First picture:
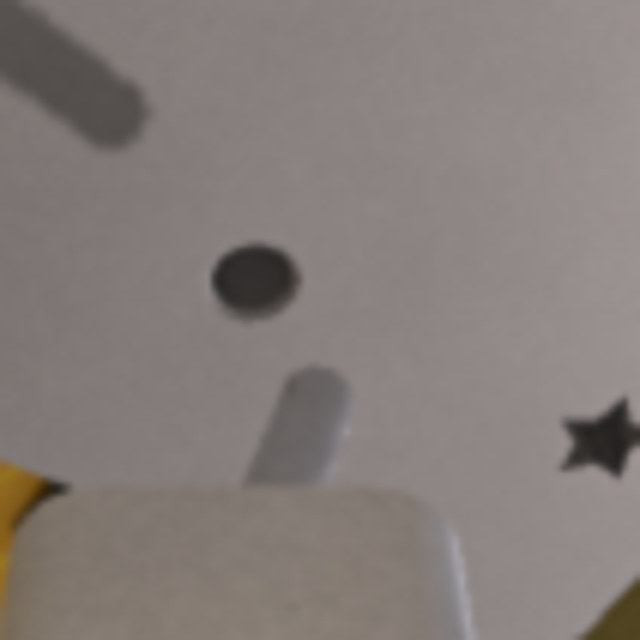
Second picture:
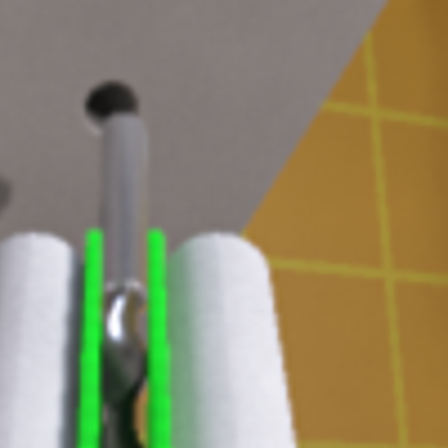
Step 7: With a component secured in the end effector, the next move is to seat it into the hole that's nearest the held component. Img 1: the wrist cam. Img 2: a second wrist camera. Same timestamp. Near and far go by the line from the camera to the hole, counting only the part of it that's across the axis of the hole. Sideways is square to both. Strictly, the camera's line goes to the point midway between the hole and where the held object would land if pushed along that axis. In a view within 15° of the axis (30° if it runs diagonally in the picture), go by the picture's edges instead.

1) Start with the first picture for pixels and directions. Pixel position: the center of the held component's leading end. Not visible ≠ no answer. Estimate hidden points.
[319, 395]
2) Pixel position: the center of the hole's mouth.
[252, 282]
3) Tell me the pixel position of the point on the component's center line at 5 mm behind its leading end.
[305, 432]
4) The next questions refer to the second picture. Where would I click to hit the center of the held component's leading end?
[123, 128]
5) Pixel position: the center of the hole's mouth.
[110, 108]
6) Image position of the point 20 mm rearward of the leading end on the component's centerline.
[123, 258]
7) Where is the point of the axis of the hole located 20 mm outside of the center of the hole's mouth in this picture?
[139, 171]
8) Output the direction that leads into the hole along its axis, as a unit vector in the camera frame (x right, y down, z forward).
[-0.17, -0.23, 0.96]
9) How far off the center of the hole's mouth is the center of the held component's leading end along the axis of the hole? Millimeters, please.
14 mm
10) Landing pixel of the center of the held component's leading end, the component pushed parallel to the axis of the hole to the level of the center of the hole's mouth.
[104, 86]
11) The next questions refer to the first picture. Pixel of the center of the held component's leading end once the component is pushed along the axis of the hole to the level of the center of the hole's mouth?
[290, 272]
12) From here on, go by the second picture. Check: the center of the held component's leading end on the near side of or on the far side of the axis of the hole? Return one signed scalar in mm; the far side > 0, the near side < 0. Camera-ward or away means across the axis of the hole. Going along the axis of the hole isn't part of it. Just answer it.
-3
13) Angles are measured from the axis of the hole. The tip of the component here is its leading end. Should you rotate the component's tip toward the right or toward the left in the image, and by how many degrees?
Toward the left, 16°
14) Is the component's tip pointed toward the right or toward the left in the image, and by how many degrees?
Toward the right, 16°
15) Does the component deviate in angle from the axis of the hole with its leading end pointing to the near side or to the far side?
near side
